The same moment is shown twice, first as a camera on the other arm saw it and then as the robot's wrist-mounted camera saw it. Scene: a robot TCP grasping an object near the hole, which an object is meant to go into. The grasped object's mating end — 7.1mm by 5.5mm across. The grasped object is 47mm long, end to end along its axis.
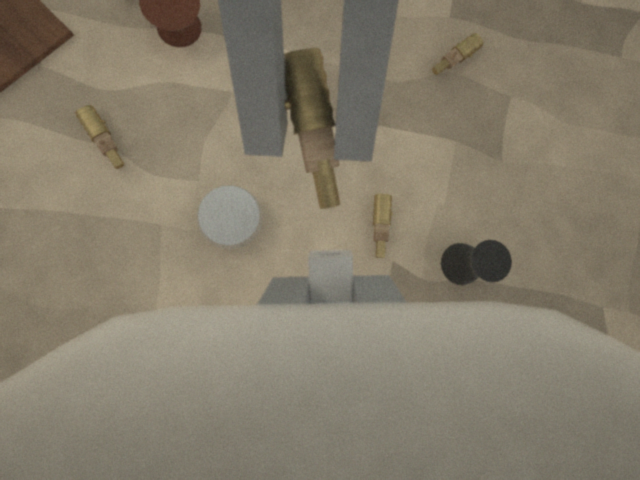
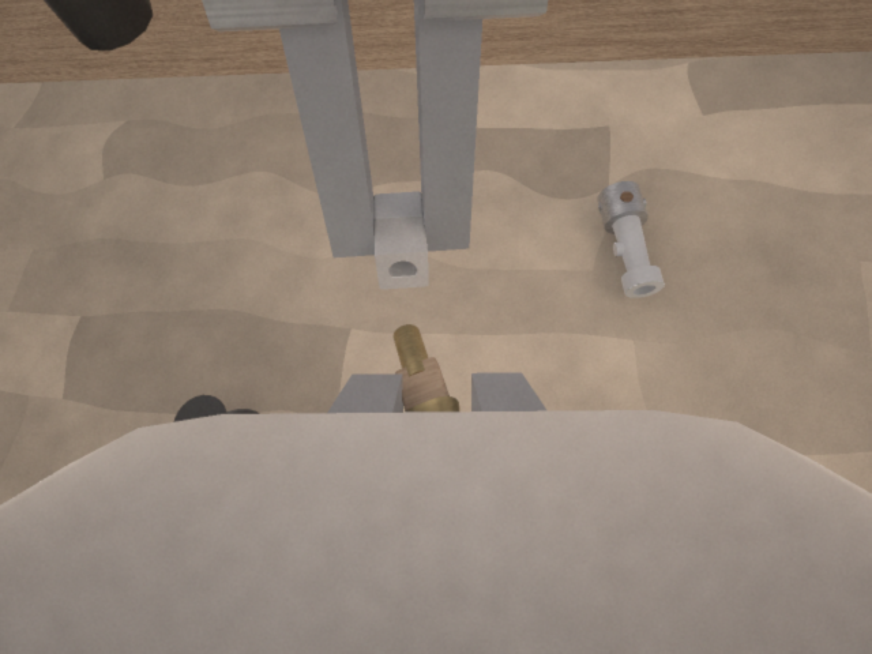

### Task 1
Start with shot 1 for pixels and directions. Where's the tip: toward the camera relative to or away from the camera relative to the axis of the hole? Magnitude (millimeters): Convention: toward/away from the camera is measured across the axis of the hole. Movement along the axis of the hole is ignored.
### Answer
8 mm away

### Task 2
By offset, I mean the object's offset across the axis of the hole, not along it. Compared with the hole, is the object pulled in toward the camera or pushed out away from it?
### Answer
Pushed out

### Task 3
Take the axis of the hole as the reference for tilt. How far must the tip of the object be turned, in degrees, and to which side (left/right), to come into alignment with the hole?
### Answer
10 degrees, left

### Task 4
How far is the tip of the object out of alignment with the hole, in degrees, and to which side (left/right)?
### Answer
10 degrees, right

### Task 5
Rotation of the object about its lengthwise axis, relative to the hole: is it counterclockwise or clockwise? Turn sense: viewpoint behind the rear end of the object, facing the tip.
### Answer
Counterclockwise

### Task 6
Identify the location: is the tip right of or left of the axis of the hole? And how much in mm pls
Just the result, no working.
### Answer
0 mm

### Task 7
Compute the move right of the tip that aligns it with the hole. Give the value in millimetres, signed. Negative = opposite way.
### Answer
0

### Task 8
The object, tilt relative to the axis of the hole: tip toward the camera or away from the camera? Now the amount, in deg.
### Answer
5° away

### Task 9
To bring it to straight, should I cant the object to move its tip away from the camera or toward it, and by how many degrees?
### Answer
Tip toward the camera, 5°
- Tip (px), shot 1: (330, 206)
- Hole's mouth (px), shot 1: (330, 253)
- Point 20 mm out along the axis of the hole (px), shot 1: (328, 189)
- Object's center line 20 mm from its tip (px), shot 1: (317, 145)
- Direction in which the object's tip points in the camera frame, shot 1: [0.20, 0.96, 0.22]
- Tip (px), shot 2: (406, 333)
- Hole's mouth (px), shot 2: (402, 271)
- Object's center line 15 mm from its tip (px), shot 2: (420, 379)
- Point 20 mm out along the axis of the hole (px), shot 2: (406, 333)
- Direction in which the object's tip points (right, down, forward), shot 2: [-0.26, -0.72, 0.64]
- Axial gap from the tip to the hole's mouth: 14 mm
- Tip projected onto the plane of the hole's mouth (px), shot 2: (403, 290)
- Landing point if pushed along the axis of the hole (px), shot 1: (331, 249)
